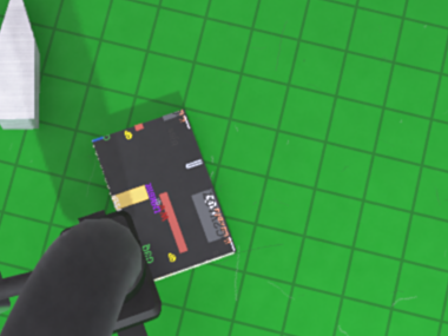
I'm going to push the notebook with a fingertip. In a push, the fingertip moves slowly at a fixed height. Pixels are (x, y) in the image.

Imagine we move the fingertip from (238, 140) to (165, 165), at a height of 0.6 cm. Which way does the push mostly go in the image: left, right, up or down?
left

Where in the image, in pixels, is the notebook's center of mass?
(163, 196)

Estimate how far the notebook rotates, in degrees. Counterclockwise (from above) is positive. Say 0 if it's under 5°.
18
